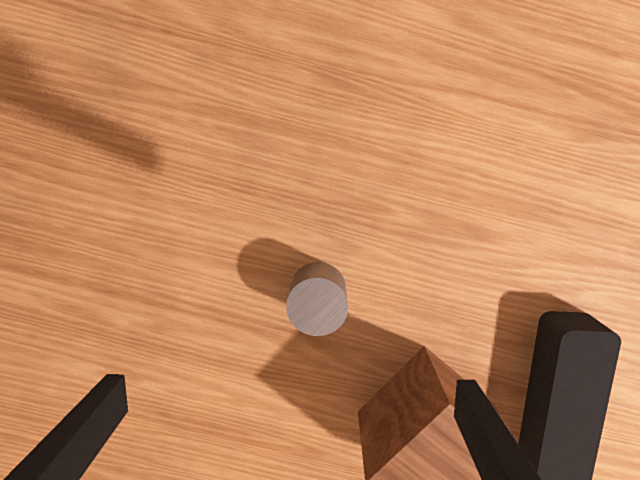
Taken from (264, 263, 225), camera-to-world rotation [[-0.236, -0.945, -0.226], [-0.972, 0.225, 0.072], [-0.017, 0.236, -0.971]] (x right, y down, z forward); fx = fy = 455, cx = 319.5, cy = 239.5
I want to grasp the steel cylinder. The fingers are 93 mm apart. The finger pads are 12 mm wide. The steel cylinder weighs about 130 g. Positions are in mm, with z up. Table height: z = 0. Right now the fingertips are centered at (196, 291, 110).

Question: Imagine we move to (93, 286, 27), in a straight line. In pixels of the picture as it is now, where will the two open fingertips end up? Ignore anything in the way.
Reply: (271, 473) and (453, 476)

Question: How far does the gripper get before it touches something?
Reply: About 91 mm
